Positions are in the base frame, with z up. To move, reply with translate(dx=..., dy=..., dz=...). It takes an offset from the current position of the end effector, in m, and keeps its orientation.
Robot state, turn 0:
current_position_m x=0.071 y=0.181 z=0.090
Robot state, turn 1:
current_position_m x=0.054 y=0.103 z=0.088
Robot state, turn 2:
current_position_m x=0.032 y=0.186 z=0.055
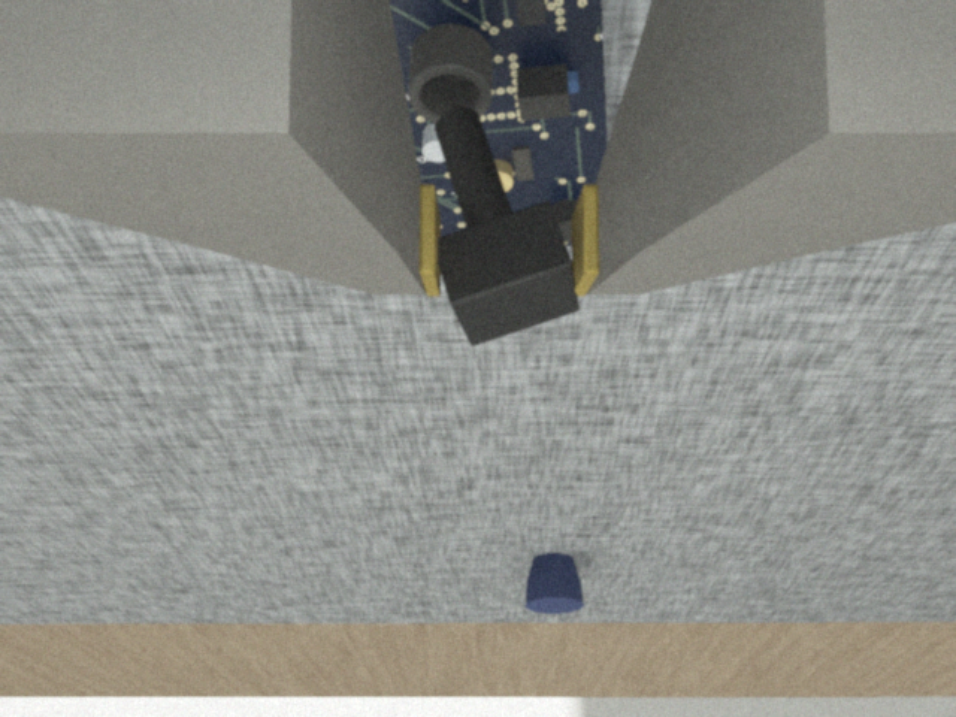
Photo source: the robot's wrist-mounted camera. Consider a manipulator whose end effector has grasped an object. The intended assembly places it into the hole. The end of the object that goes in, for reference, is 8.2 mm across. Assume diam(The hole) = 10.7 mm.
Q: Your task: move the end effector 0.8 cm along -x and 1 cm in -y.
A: translate(dx=-0.008, dy=-0.010, dz=0.000)
